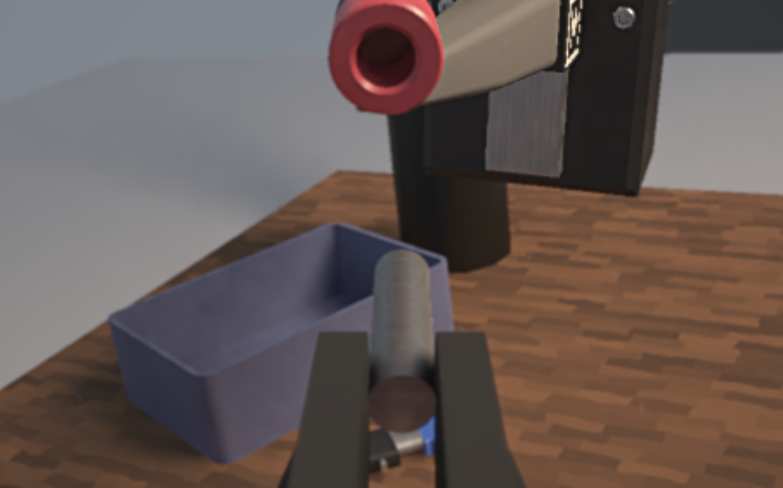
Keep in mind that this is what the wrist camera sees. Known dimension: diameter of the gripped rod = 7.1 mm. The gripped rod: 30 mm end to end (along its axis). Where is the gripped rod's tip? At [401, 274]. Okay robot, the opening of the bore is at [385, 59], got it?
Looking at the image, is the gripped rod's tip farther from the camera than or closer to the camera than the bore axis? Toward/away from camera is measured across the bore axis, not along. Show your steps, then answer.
Tip at [401, 274], bore at [385, 59]
Gap along the axis ≈ 2.3 mm
Pushed straight in, it lands at [401, 266]
Its miss has a component of 207.5 px farther from the camera
Scale that way ≈ 7.51 px/mm
Offset = 207.5 / 7.51 = 27.6 mm
=> Farther
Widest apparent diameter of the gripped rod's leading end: 55 px
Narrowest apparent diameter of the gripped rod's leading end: 49 px
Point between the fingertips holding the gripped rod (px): [401, 374]
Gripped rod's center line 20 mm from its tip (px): [401, 354]
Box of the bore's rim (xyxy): [355, 29, 416, 89]
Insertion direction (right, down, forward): [-0.02, -0.41, 0.91]
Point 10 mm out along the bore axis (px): [386, 80]
